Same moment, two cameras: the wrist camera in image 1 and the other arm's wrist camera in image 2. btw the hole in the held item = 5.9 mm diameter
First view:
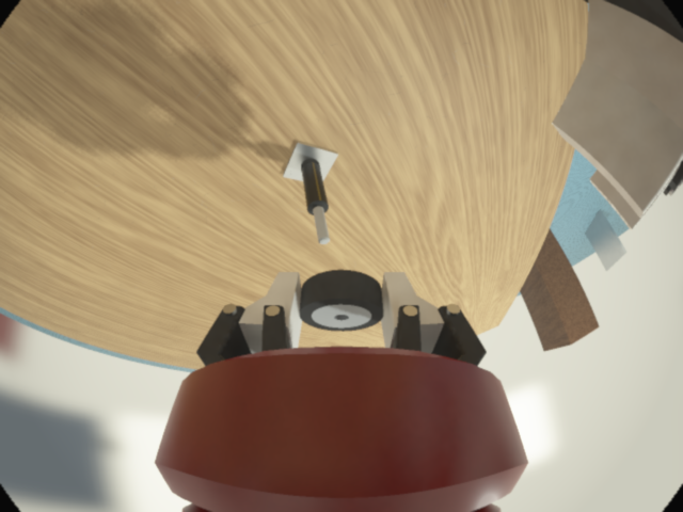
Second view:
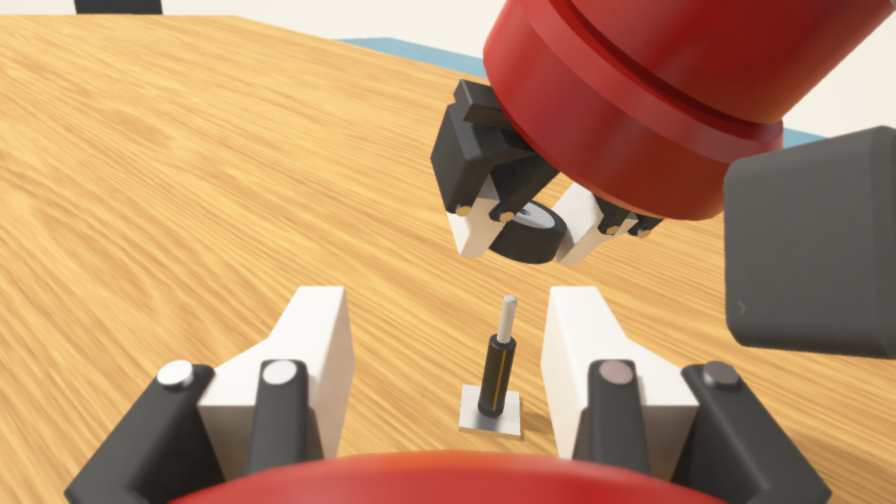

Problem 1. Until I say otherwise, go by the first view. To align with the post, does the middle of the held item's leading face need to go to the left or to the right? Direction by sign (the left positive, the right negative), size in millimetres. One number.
+3.1
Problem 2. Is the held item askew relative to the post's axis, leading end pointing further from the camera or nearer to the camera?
Further
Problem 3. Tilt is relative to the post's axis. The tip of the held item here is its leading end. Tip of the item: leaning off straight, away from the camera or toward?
Away
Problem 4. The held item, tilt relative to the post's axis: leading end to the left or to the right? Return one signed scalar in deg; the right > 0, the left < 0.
+11
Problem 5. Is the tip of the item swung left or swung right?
It's swung right.
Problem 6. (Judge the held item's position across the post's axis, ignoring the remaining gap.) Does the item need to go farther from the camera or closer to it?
Closer to the camera, by 1.9 mm.
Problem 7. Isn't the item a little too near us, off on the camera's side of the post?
No
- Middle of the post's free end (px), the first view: (324, 241)
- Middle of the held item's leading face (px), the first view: (341, 290)
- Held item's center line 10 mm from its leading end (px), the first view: (341, 312)
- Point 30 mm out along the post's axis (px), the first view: (336, 301)
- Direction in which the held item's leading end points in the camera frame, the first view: [0.00, -0.80, 0.59]
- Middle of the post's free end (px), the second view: (511, 297)
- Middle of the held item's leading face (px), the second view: (511, 240)
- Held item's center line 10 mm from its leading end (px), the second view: (521, 217)
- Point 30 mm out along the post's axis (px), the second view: (524, 229)
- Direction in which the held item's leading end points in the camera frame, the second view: [-0.30, 0.84, 0.45]
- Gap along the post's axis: 24.8 mm
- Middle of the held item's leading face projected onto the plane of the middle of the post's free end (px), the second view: (501, 296)
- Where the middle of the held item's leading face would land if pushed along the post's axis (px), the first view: (331, 242)
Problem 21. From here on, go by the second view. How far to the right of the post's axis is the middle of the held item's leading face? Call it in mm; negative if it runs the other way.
-3.7
